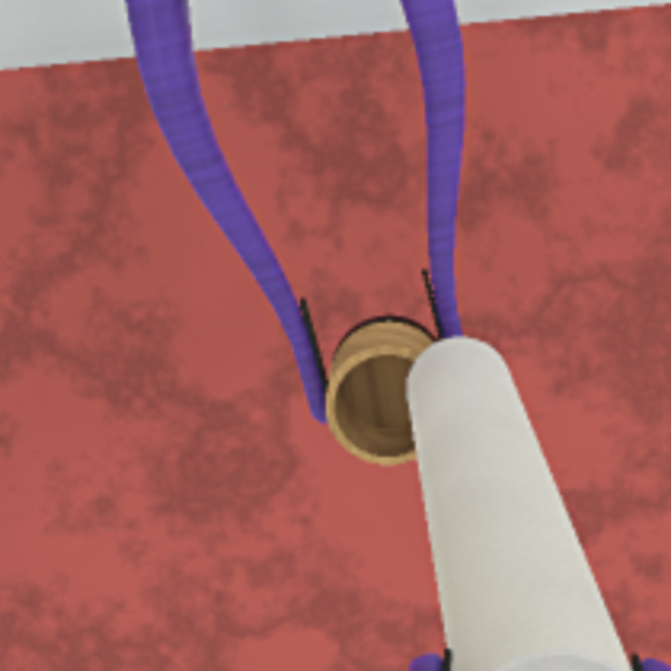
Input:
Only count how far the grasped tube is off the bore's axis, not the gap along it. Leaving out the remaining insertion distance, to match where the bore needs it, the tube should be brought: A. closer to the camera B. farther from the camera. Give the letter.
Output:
B
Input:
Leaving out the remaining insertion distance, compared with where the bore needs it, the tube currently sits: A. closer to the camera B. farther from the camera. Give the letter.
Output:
A
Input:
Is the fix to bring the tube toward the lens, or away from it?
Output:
Away from the lens, 5.0 mm.
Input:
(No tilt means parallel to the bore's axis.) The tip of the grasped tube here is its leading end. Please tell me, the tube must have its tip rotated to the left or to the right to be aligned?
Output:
To the right.
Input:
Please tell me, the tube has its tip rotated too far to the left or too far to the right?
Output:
Too far to the left.
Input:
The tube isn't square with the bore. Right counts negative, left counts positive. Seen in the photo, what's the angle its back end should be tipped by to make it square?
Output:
3°
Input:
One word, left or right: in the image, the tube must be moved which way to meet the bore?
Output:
left
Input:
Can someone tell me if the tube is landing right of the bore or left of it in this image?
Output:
It's landing right of it.
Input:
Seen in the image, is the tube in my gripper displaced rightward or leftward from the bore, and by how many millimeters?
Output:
Rightward, 14.6 mm
